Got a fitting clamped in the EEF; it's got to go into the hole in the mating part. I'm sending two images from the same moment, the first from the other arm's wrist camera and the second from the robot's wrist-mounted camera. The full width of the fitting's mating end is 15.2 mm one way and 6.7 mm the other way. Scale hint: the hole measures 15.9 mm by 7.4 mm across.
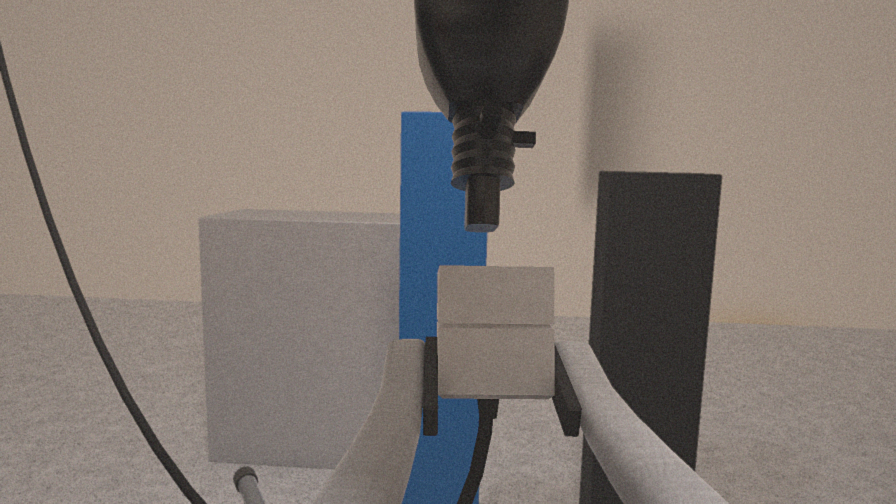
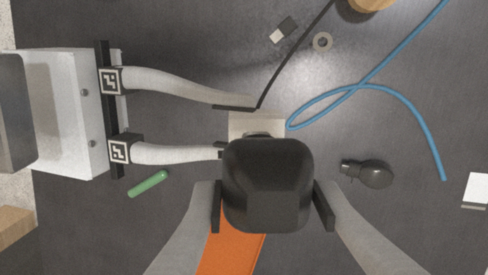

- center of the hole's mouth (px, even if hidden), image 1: (489,270)
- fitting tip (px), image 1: (481,228)
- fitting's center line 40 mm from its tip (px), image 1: (486,43)
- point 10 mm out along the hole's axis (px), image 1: (489,222)
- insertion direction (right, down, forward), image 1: [-0.01, 1.00, -0.08]
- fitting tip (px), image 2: (257,140)
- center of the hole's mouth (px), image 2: (256,138)
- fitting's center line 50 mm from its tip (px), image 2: (267,187)
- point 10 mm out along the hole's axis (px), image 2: (257,144)
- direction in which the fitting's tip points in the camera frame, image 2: [-0.03, -0.32, 0.95]
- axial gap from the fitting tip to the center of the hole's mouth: 8.7 mm
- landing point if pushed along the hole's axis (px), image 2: (256,135)
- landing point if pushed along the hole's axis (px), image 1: (480,270)
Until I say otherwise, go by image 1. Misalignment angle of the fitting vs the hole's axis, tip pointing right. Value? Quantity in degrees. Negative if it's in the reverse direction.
-1.1
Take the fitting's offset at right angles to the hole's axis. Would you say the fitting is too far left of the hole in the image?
Yes
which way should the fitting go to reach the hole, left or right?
right
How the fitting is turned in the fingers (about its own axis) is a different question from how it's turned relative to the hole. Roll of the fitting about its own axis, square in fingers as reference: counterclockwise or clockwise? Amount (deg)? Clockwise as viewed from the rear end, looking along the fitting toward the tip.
0.0 degrees
